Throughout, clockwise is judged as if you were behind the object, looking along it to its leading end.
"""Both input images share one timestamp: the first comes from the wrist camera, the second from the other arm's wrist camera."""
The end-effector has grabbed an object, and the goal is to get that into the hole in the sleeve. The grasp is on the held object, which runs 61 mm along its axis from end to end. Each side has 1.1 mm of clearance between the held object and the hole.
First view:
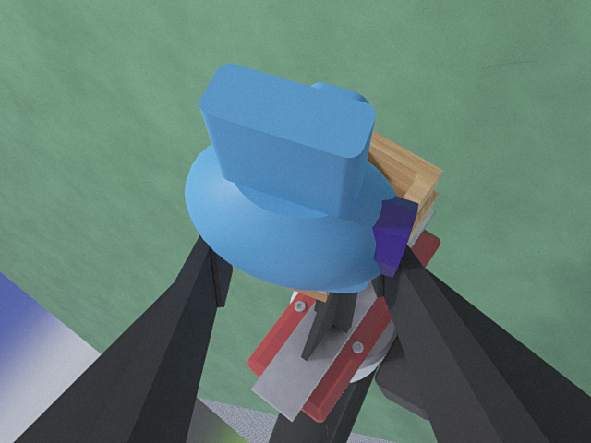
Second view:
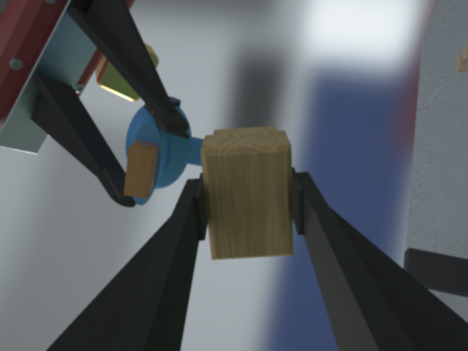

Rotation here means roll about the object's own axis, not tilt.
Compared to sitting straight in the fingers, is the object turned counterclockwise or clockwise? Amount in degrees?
clockwise, 25°
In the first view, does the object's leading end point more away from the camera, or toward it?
away
